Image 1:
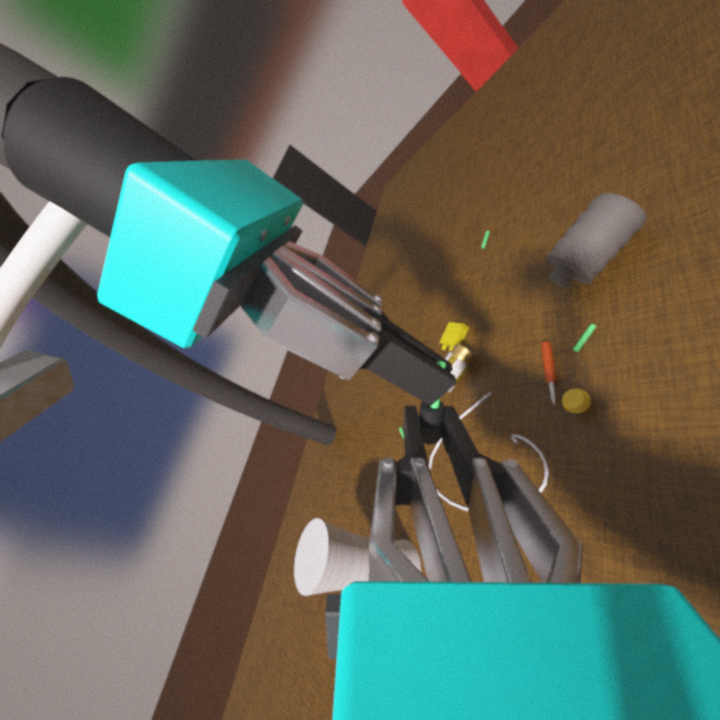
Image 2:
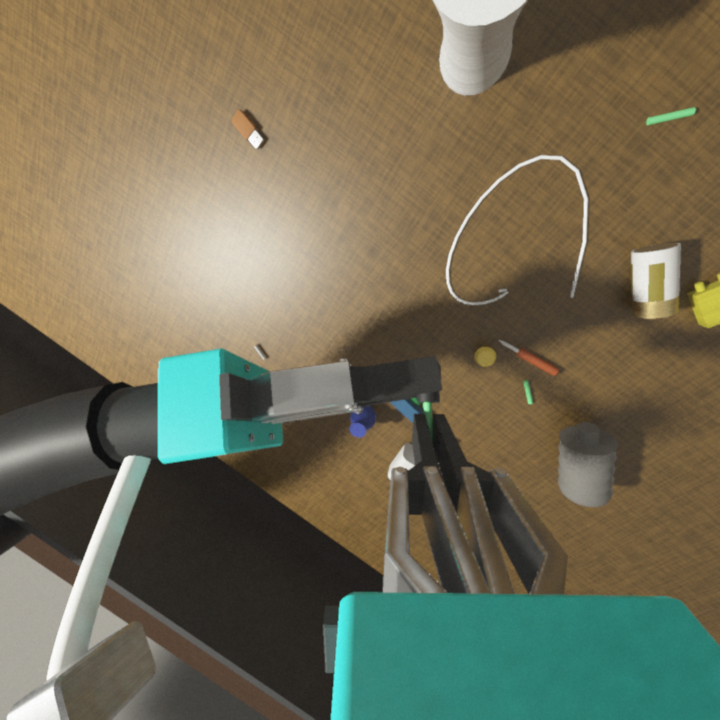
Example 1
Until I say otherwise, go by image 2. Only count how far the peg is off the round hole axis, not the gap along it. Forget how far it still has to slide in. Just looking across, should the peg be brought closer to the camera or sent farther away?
closer
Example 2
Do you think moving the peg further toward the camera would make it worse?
No
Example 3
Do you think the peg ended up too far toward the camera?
No
